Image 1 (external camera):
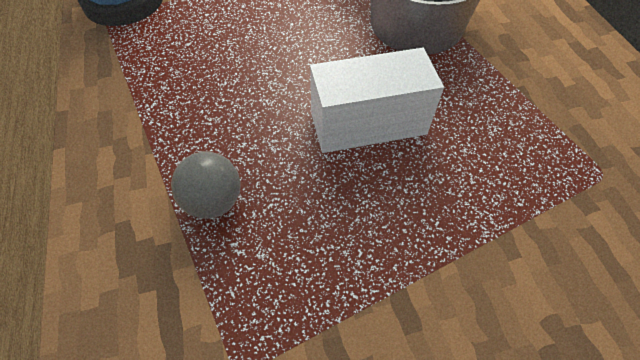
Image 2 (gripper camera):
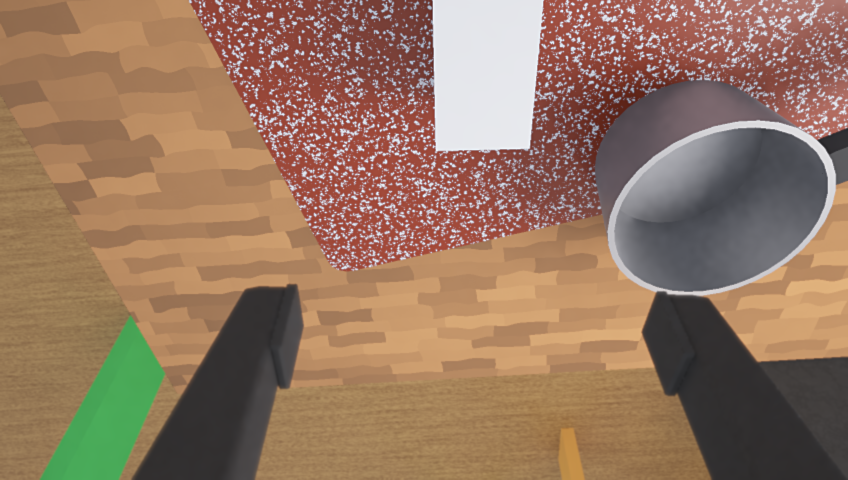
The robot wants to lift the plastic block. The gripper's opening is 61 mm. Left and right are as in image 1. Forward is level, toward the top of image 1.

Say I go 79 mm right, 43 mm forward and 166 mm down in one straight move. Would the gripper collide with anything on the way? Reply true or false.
false
